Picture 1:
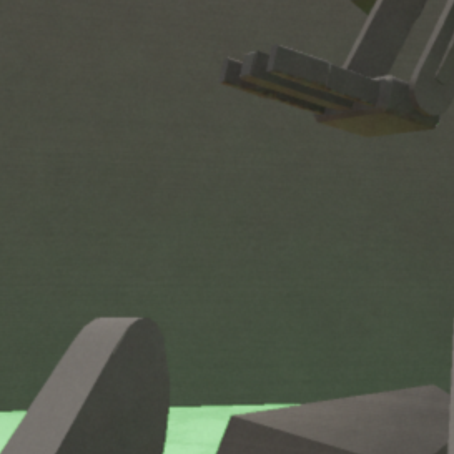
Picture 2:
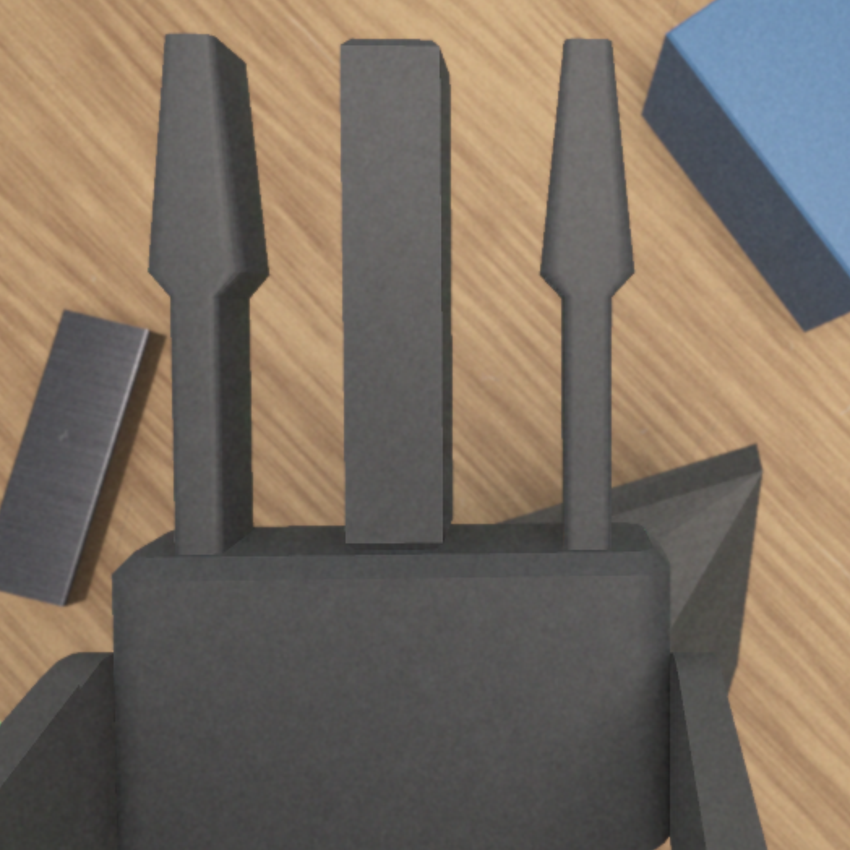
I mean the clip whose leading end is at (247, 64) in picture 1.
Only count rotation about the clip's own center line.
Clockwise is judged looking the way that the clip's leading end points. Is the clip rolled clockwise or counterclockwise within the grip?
Clockwise
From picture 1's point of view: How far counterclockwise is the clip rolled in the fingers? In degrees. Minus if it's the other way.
2
